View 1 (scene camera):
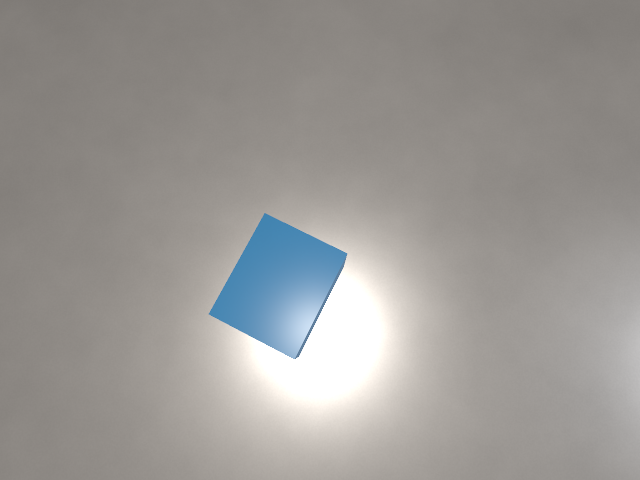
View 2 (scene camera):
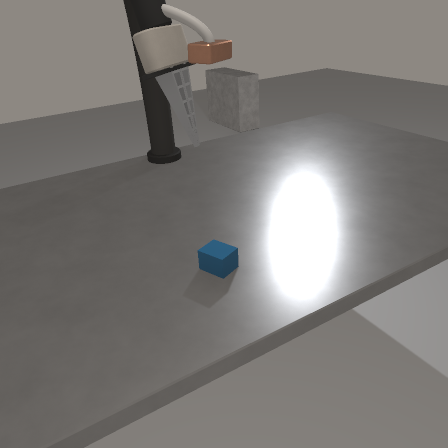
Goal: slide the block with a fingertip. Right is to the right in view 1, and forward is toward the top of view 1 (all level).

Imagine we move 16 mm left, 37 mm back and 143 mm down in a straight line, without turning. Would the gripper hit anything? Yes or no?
No
